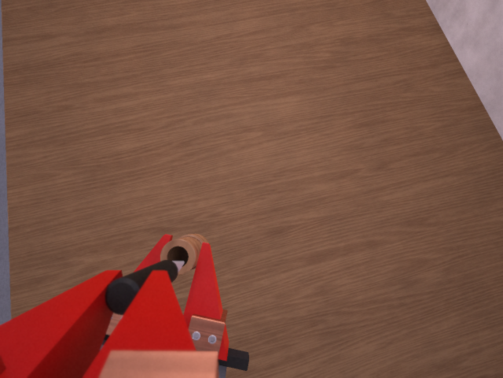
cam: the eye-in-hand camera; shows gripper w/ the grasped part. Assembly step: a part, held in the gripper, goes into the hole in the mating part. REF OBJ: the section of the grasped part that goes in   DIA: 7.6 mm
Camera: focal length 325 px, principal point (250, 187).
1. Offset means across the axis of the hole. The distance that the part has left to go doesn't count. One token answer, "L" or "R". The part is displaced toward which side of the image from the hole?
R
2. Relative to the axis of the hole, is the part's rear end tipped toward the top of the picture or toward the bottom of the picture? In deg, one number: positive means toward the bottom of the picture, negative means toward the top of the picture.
0
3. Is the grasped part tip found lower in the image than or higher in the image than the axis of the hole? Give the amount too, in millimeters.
1 mm lower
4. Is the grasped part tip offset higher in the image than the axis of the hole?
No
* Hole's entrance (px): (177, 257)
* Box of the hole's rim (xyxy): [167, 246, 188, 268]
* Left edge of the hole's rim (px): (166, 257)
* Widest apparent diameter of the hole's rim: 22 px
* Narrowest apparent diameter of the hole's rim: 21 px
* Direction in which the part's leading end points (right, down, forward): [-0.01, 0.12, 0.99]
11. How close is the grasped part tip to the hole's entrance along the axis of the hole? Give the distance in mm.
Hard to tell when looking along the axis: roughly 8 to 26 mm. A look from the side would help.
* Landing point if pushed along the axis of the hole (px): (187, 260)
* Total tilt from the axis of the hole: 1°
